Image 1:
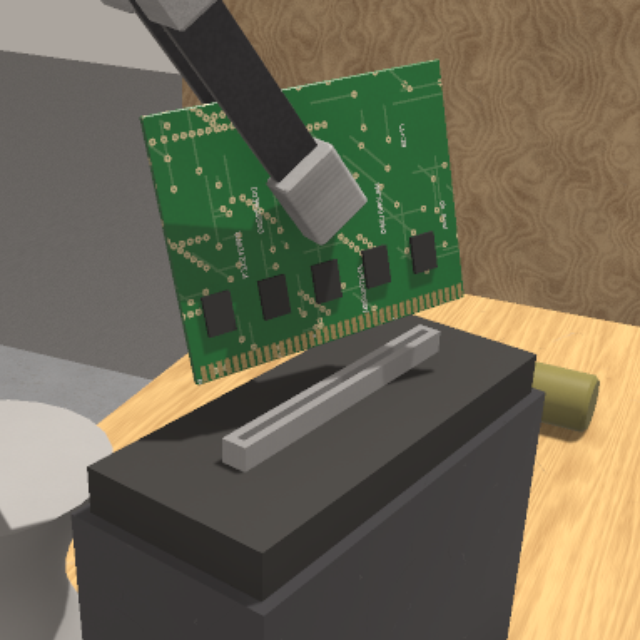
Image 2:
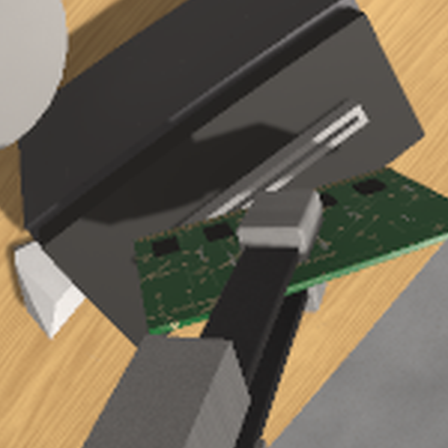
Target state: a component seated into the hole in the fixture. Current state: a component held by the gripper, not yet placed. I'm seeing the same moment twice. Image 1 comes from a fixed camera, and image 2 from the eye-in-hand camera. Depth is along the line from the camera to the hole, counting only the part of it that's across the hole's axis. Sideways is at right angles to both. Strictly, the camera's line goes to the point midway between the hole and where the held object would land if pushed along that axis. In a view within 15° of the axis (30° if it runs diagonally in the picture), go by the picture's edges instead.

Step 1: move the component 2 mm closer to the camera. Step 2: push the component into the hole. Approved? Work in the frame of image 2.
No. That move goes the wrong way. Swing the component's rear end 13 deg farther from the camera, pivoting on its leading end. Twist it 21 deg counterclockwise, as seen from its rear end. Move the component 2 mm farther from the camera. Then guide it straight in.
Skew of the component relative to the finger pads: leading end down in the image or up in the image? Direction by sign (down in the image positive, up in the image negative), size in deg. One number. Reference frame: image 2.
+11
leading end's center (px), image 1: x=338, y=338
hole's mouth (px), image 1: x=343, y=378
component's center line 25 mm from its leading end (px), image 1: x=322, y=234
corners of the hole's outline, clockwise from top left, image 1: x=240, y=435, x=420, y=330, x=426, y=332, x=247, y=438
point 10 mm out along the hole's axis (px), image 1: x=345, y=341
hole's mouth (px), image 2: x=256, y=193
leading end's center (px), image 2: x=264, y=205
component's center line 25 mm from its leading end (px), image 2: x=287, y=231
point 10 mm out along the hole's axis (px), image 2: x=268, y=207
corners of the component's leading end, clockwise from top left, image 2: x=139, y=237, x=382, y=167, x=383, y=173, x=140, y=243
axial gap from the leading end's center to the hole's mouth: 10 mm
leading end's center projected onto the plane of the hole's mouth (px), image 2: x=252, y=190
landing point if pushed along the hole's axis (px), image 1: x=336, y=377
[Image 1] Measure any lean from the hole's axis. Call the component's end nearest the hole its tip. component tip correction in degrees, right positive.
-11
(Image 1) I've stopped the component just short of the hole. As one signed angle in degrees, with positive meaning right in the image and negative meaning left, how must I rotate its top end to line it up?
11°
